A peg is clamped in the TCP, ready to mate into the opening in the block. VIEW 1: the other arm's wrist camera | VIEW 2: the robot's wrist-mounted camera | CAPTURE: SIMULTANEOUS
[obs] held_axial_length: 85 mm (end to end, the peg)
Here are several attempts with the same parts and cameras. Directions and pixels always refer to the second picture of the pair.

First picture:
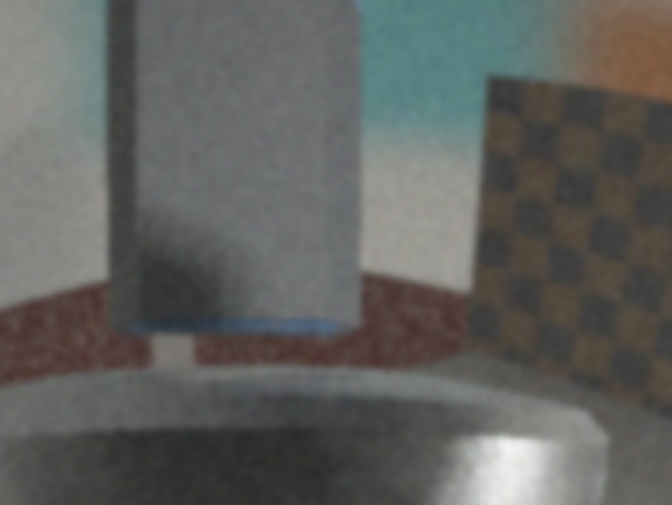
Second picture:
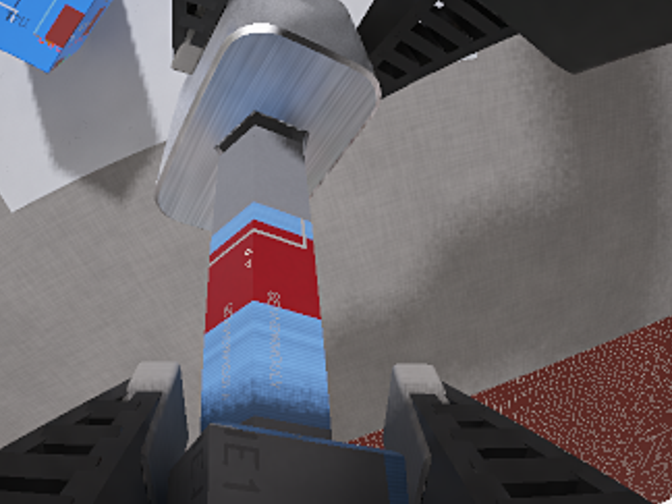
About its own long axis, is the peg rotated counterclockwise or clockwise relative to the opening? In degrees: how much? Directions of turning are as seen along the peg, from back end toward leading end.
0°

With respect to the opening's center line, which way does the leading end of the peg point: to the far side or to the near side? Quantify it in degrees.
0°
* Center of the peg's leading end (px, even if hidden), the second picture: (262, 158)
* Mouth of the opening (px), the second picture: (263, 151)

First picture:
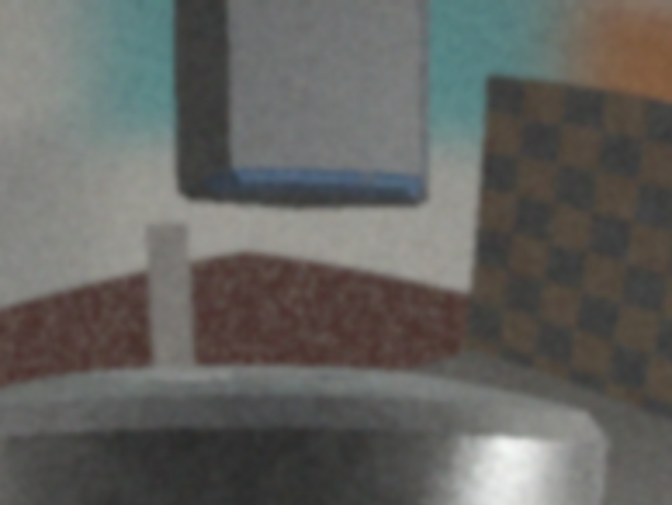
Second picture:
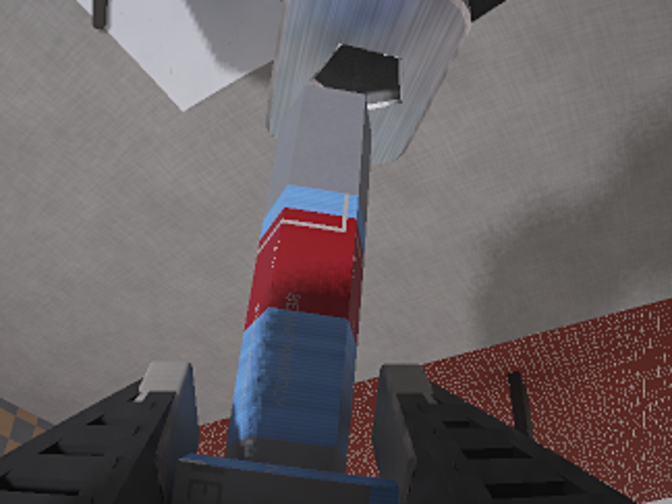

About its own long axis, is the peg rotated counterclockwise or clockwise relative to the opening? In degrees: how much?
Counterclockwise, 3°

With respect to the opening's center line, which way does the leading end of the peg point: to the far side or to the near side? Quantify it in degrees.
Far side, 2°
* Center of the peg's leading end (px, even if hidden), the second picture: (330, 114)
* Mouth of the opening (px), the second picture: (360, 80)

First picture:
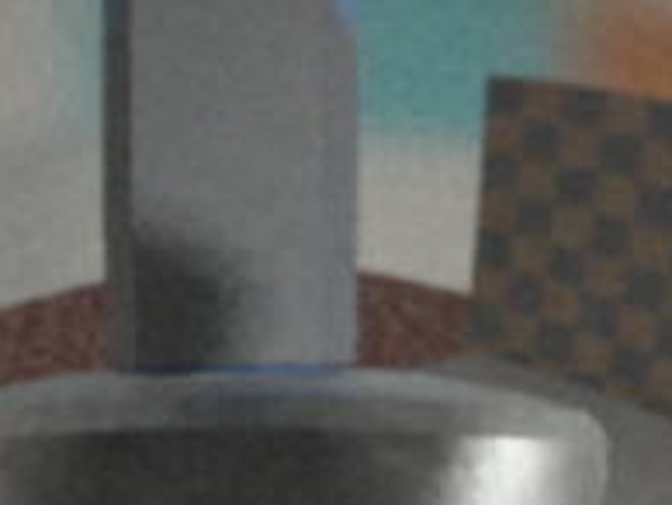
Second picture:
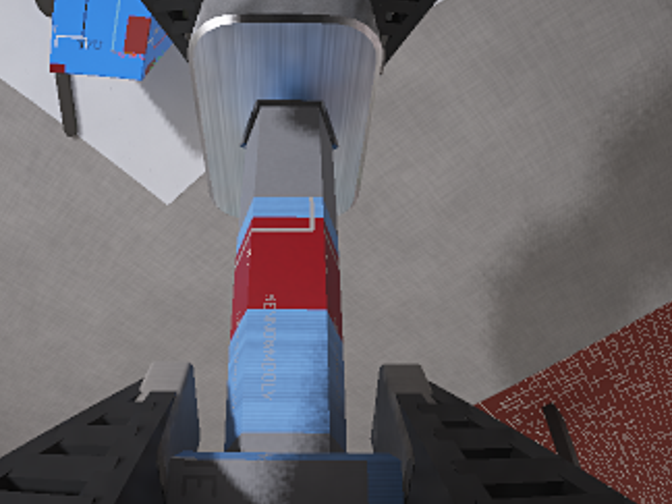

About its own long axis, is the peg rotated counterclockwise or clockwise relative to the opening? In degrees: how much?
0°

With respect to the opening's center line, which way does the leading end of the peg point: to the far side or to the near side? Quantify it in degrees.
0°
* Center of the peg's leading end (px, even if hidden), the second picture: (289, 133)
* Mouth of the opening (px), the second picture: (289, 133)
